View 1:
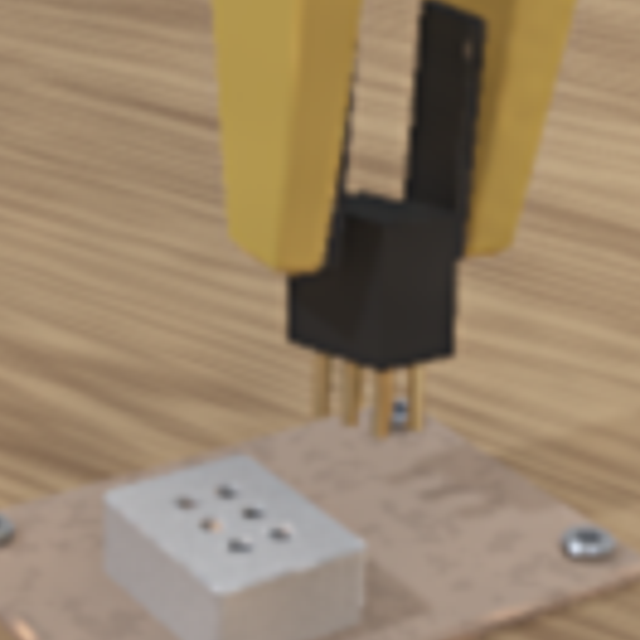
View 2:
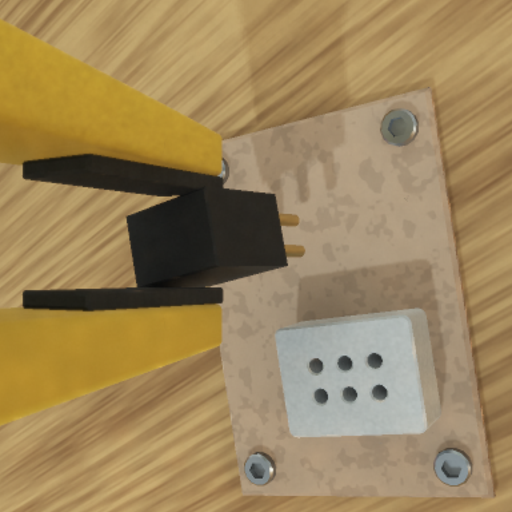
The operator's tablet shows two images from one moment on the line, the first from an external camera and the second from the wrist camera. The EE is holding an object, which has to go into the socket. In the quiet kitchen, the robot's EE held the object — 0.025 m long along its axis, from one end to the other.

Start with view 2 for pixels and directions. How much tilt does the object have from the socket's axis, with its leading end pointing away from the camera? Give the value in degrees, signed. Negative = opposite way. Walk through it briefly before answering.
If it were straight, the object would be seen about 26° from end-on
It's seen about 36° from end-on
Its back end leans 36 - 26 = 10° away from the camera, so its leading end points towards the camera
So: -10
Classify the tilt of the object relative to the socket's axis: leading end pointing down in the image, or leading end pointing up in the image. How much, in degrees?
down, 6°
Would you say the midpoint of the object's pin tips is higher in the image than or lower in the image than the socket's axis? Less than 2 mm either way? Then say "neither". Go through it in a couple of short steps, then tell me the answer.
Leading end at (272, 243), socket at (346, 379)
Gap along the axis ≈ 1.4 mm
Pushed straight in, it lands at (275, 242)
Its miss has a component of 150.9 px up in the image
Scale that way ≈ 6.1 px/mm
Offset = 150.9 / 6.1 = 24.7 mm
So: higher
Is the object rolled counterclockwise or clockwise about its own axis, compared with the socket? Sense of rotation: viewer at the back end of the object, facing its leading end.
counterclockwise
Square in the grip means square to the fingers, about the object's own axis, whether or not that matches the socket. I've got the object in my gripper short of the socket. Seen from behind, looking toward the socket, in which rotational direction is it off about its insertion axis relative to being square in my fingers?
Counter-clockwise
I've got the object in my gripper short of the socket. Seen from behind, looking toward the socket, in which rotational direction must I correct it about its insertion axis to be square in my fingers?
Clockwise
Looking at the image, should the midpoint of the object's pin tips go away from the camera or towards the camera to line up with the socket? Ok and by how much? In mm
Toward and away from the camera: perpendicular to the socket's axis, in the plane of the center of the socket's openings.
towards, 5.0 mm
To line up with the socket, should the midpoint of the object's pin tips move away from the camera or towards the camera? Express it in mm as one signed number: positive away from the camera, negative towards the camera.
-5.0
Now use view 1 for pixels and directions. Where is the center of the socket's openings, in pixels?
(233, 517)
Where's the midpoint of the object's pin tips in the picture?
(367, 421)
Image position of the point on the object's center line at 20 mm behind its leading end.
(372, 248)
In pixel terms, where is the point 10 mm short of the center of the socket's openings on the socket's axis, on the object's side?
(236, 433)
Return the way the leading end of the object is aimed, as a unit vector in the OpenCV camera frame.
[-0.02, 0.98, 0.22]
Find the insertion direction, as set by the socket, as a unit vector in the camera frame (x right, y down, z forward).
[-0.04, 0.92, 0.40]
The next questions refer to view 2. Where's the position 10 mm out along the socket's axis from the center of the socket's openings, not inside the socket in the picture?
(323, 392)
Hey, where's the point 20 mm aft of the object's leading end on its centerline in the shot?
(191, 240)
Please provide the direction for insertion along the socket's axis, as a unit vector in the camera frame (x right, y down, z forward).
[0.49, -0.07, 0.87]
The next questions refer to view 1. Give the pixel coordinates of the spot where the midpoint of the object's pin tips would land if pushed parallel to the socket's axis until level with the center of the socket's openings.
(367, 432)
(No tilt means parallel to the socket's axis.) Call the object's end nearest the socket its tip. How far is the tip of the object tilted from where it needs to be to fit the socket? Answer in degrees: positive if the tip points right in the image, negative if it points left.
+2°
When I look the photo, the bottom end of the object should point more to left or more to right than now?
left
